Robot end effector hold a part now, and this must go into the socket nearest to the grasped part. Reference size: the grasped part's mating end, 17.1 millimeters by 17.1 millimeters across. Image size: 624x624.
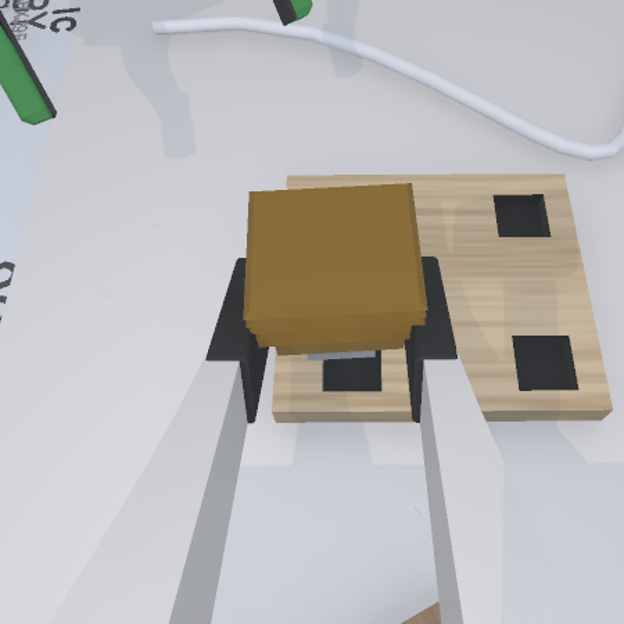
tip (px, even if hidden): [340, 330]
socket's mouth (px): [352, 363]
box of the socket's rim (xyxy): [322, 336, 382, 392]
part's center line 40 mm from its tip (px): [332, 245]
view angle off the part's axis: 26 degrees
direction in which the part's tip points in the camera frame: [0.01, 0.52, 0.85]
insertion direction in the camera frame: [0.00, 0.50, 0.87]
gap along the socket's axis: 24.6 mm
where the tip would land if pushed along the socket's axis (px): [343, 364]
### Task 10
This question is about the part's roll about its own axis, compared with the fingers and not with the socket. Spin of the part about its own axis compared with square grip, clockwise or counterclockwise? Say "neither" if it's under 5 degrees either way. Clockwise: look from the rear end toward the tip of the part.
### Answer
neither
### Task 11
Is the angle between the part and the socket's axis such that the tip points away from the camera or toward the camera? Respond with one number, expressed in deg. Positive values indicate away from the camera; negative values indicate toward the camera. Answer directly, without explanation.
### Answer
-2
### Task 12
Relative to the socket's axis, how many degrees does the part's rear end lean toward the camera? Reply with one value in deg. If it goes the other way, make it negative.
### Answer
-2
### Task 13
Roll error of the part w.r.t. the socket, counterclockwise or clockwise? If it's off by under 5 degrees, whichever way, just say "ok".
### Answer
ok
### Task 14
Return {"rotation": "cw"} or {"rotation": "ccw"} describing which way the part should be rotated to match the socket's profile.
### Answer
{"rotation": "cw"}
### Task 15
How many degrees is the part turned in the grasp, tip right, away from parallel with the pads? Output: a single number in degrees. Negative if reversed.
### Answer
1
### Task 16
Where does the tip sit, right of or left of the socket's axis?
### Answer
left
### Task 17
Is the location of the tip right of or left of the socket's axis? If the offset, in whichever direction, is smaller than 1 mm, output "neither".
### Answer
left
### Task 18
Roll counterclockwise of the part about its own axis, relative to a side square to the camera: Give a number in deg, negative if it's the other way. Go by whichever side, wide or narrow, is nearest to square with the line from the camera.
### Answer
-3
